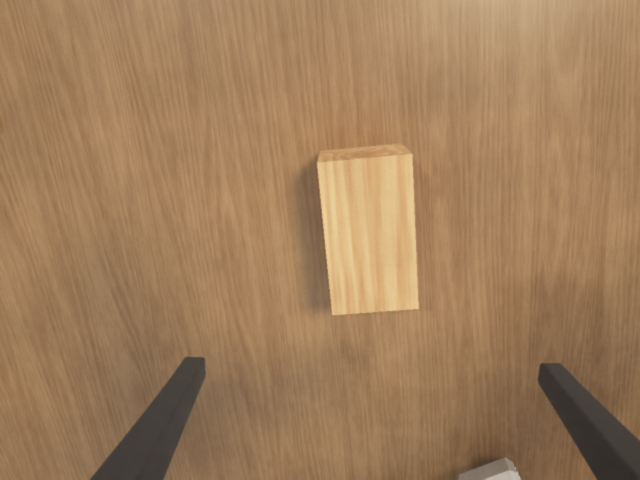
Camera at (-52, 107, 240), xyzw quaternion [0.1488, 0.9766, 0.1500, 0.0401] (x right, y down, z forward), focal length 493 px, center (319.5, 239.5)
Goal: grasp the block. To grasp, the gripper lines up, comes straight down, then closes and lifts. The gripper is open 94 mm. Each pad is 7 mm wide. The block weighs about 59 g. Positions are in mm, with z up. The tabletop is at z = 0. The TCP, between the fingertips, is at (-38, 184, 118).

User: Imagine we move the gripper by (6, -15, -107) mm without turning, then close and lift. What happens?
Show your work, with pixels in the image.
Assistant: Open fingertips: (237, 223) and (432, 224)
Their height above the table: 11 mm
Way in: clear.
The fingers overlap it by 25 mm from their tips.
Width at the pads: 38 mm
Once gripped, the pads press on it head-on.
Weight: about 59 g
Center of mass: (367, 227), 1 mm horizontally from the middle of where it's gripped
The pads can hold that.
Answer: It's held firmly, and lifts cleanly.

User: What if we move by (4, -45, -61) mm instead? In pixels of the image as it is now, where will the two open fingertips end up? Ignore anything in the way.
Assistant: (192, 180) and (441, 181)

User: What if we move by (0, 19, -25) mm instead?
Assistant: (244, 373) and (520, 378)

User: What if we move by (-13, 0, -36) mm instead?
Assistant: (266, 300) and (536, 304)

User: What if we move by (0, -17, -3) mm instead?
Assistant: (186, 311) and (524, 316)
